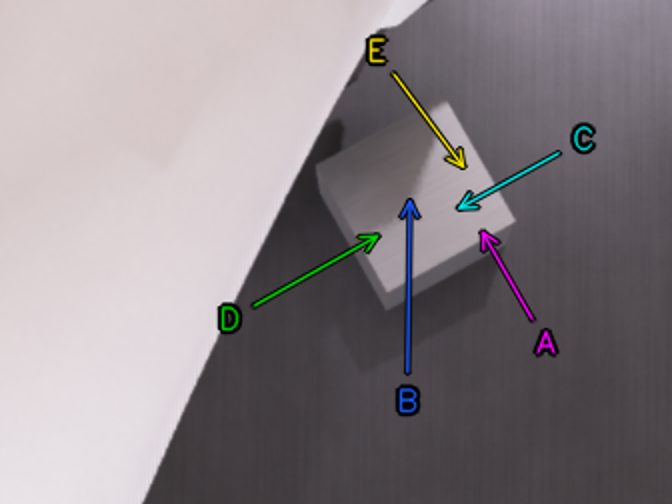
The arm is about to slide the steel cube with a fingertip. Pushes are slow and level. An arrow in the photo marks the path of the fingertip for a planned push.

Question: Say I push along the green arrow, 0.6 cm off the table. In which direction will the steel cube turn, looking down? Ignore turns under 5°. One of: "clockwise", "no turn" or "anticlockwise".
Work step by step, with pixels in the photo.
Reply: The push goes from (254, 305) to (377, 236).
In the photo, it goes mostly right.
The center of mass is at (414, 206). Projected to the push's height, it's at (412, 216).
The push's line passes through the center of mass.
Pushing right, through the center of mass, slides it with almost no turn.
Answer: no turn
